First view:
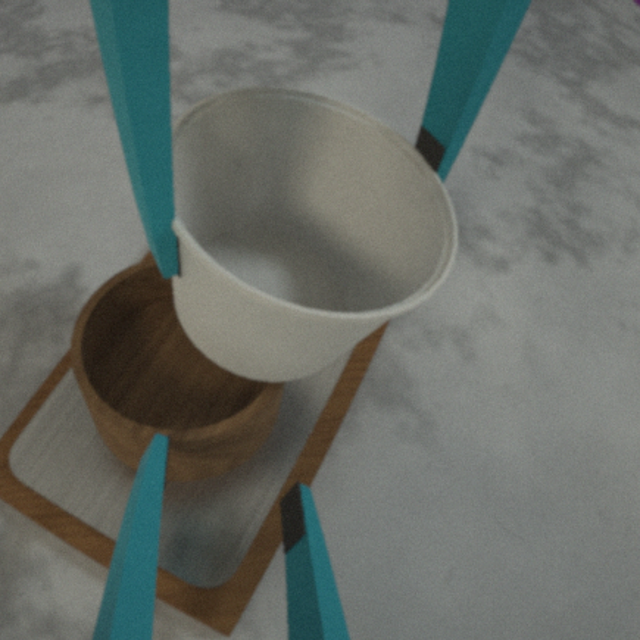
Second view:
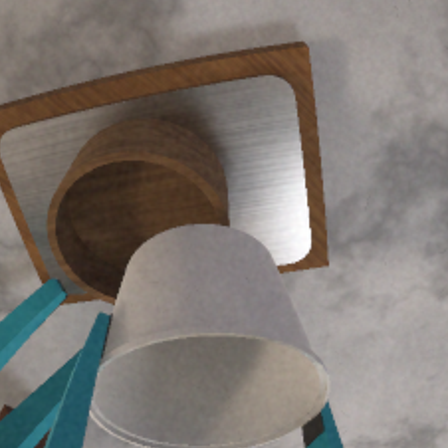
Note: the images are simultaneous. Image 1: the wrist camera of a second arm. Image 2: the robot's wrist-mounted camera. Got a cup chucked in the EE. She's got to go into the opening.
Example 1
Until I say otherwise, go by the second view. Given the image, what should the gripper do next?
Tilt the cup's tail end 5° left and 10° towards the camera, pivoting on its leading end. Shift the cup 23 mm left and 9 mm towards the camera. Then slide it straight in.
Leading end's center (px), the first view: (264, 298)
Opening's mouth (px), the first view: (180, 338)
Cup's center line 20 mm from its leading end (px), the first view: (283, 256)
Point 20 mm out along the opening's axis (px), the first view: (176, 294)
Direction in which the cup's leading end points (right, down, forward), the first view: [-0.19, 0.46, 0.87]
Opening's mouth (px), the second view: (136, 238)
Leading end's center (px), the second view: (201, 281)
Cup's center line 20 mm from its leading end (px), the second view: (203, 328)
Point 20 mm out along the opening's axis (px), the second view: (128, 273)
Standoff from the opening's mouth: 7 mm
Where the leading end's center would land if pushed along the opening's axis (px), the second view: (201, 269)
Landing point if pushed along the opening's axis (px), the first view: (262, 313)
